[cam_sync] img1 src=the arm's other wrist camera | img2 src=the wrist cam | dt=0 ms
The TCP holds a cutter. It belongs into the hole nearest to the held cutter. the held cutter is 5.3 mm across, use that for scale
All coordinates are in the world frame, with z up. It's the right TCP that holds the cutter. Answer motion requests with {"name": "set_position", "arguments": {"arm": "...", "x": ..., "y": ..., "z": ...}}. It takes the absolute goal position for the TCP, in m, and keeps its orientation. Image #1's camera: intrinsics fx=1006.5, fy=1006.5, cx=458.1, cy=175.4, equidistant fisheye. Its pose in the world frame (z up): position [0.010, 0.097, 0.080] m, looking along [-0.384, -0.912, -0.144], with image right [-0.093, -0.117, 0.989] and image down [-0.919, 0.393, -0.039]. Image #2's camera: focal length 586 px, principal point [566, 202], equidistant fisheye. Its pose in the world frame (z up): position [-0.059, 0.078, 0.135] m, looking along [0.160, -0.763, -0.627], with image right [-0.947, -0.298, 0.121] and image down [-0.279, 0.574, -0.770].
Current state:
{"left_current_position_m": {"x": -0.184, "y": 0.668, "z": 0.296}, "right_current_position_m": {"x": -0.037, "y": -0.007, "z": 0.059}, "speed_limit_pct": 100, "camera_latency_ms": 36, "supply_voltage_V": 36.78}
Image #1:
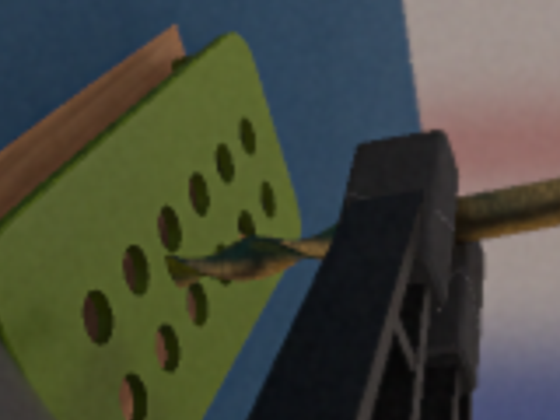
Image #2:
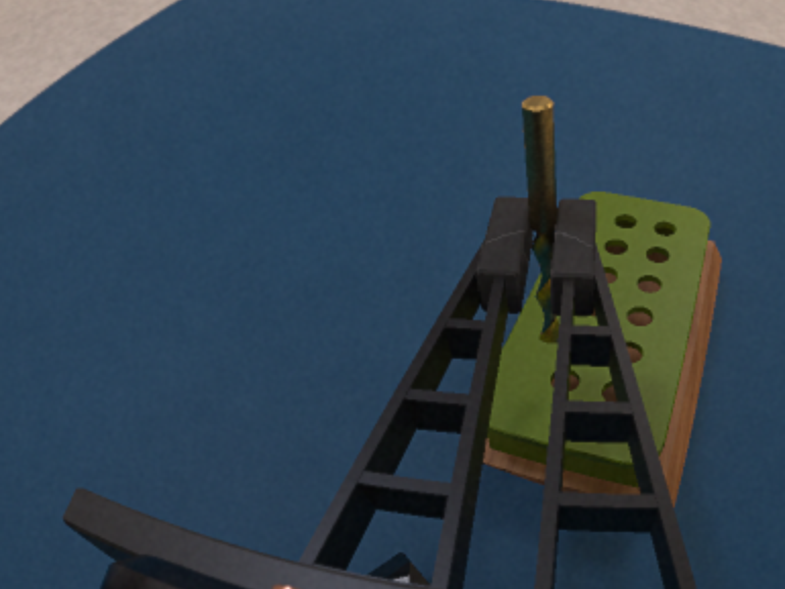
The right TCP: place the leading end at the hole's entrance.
{"name": "set_position", "arguments": {"arm": "right", "x": -0.042, "y": -0.005, "z": 0.048}}
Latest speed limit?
100%
